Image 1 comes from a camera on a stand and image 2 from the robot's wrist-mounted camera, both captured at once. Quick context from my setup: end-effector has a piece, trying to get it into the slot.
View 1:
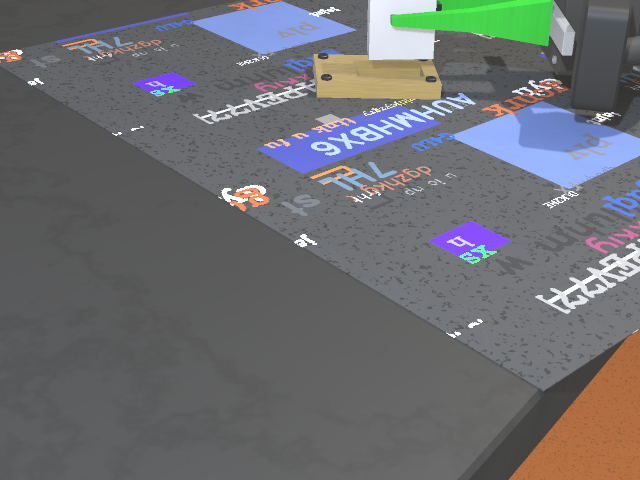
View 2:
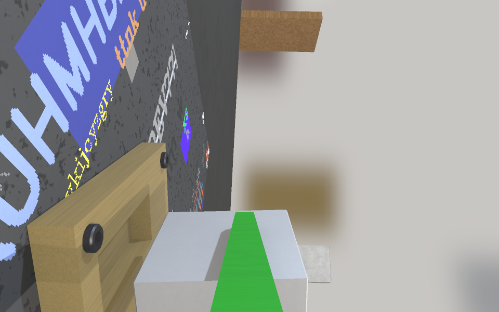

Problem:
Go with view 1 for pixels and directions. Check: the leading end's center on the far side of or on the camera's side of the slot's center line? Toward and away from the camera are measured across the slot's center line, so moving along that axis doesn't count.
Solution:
Far side
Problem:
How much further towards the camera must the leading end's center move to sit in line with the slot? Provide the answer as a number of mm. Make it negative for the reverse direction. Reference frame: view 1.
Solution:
3
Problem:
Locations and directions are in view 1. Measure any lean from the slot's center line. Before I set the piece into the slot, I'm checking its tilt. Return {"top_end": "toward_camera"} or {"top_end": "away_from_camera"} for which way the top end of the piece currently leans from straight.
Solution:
{"top_end": "toward_camera"}
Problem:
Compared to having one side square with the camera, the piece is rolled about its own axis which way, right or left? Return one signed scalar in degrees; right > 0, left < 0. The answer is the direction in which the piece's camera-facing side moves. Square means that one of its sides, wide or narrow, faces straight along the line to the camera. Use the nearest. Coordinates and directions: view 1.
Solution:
7
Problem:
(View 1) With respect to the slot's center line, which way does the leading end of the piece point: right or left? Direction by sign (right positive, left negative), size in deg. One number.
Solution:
2
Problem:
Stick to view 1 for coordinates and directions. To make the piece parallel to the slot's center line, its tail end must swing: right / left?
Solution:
Right
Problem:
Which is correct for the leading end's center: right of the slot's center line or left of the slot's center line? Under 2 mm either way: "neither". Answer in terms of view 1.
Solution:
Right
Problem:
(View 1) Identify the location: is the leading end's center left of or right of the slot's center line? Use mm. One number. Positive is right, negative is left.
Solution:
5
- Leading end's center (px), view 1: [399, 54]
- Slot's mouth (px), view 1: [389, 70]
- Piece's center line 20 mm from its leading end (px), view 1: [401, 22]
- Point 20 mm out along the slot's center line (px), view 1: [391, 37]
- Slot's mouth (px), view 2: [130, 246]
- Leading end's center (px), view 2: [155, 266]
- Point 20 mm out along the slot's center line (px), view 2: [199, 248]
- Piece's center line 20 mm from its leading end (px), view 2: [228, 264]
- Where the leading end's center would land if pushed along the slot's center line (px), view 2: [123, 265]
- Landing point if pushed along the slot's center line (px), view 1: [398, 69]
